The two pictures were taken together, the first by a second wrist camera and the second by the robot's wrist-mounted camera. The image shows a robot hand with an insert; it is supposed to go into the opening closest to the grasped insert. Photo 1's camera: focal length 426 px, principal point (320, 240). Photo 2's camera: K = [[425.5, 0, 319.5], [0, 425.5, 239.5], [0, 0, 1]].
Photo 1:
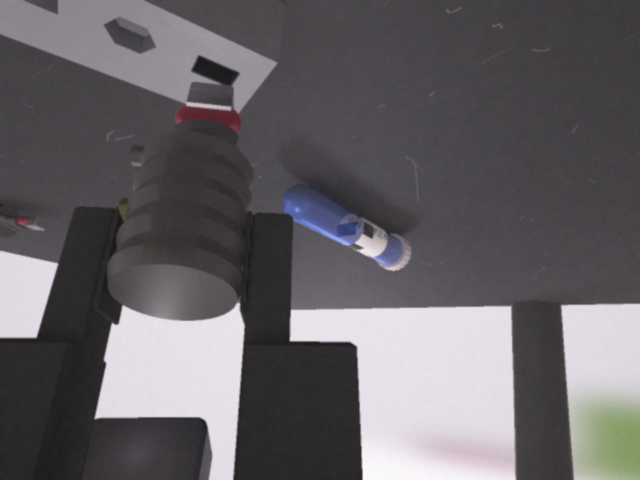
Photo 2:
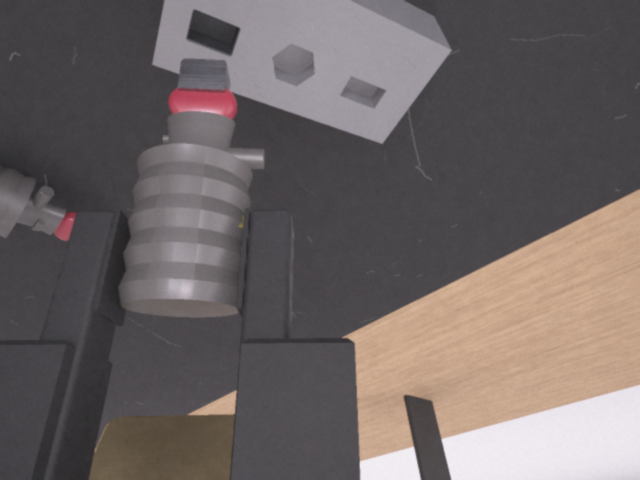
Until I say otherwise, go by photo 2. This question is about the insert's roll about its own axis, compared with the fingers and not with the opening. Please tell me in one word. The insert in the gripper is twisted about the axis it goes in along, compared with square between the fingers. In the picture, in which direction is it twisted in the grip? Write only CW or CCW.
CW
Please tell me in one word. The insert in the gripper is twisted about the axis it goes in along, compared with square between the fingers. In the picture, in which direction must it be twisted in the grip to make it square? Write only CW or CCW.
CCW
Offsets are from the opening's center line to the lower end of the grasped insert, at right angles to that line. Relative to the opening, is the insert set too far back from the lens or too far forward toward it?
Too far back from the lens, 3.9 mm.
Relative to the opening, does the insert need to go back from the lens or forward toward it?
Forward toward the lens, 3.9 mm.
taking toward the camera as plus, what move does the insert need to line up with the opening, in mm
+3.9 mm
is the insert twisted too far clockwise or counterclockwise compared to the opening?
counterclockwise
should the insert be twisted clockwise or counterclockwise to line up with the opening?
clockwise
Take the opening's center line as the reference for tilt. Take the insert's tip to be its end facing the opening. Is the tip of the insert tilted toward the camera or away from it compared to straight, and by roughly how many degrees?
Toward the camera, 19°
